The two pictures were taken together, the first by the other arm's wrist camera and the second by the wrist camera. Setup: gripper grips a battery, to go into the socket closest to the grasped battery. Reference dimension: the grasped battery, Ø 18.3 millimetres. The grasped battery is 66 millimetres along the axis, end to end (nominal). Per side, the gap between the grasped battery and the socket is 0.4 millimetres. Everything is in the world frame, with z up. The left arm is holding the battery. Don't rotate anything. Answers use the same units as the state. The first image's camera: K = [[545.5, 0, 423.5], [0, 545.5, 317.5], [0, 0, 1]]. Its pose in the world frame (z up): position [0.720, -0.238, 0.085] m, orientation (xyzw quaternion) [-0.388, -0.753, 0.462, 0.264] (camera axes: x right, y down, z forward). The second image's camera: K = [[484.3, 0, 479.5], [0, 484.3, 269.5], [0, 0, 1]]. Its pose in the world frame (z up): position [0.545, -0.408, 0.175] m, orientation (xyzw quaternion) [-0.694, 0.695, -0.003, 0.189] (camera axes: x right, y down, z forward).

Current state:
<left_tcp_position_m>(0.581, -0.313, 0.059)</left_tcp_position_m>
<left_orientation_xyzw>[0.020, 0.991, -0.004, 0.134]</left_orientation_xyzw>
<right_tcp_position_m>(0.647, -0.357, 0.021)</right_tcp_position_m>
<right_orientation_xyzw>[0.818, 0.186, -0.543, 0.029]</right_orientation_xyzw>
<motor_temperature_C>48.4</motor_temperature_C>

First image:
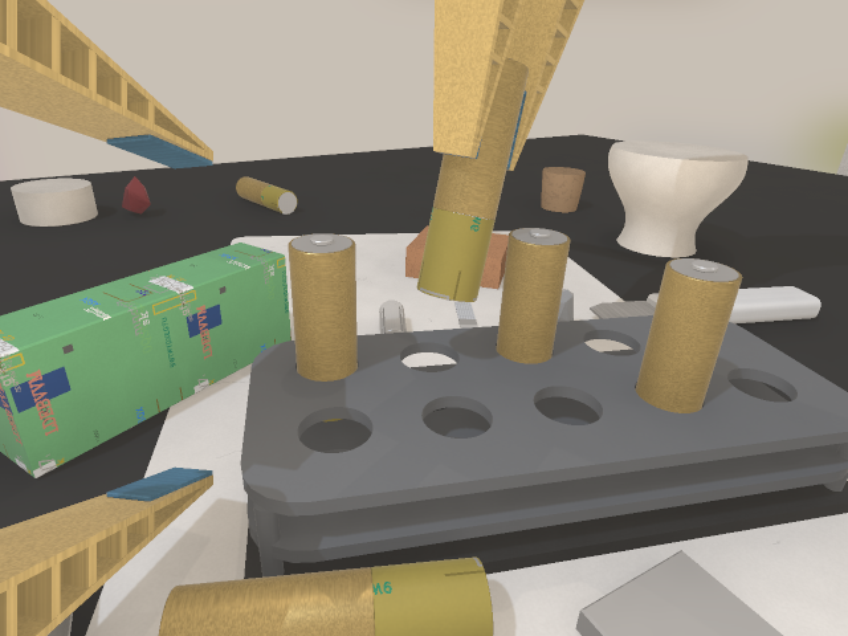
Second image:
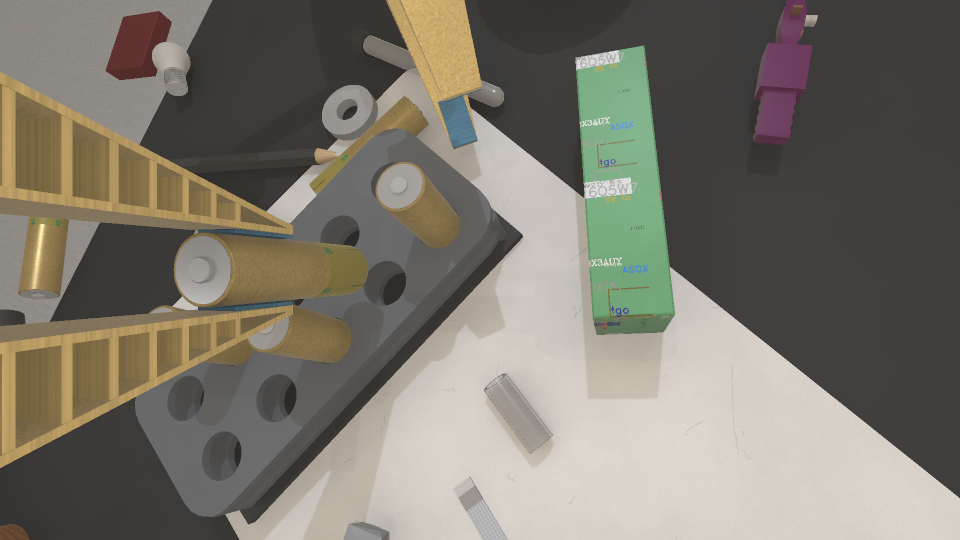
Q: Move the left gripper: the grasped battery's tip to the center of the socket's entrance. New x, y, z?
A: (0.581, -0.318, 0.036)

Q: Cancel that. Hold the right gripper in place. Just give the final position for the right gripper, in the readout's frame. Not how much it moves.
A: (0.647, -0.357, 0.021)

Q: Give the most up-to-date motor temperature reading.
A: 48.4 C
